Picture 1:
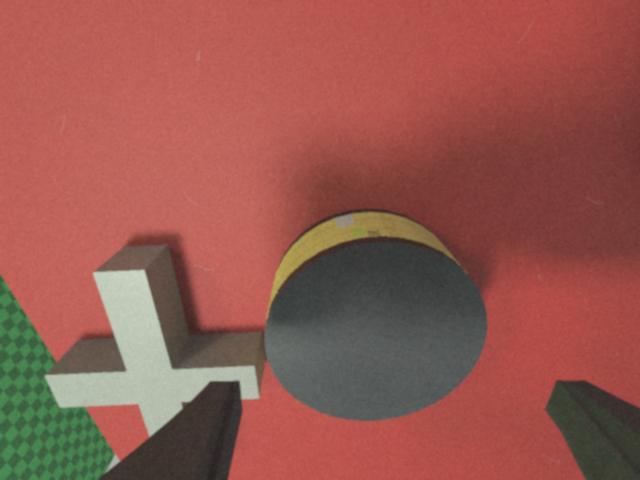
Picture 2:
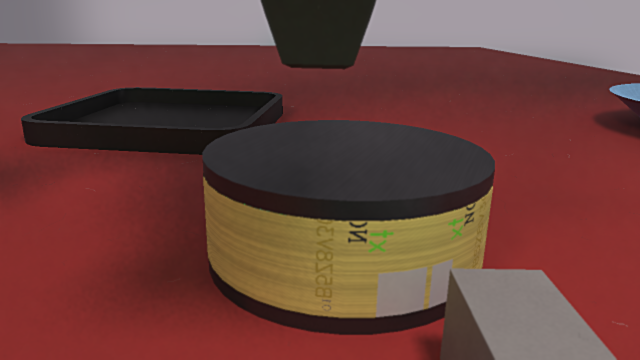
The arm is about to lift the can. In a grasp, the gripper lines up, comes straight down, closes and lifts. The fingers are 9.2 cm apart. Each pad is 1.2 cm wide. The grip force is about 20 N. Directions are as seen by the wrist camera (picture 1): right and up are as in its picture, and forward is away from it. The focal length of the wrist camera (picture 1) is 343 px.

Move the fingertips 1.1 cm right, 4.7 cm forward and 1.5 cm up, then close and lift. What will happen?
A finger hits the can on the way in.
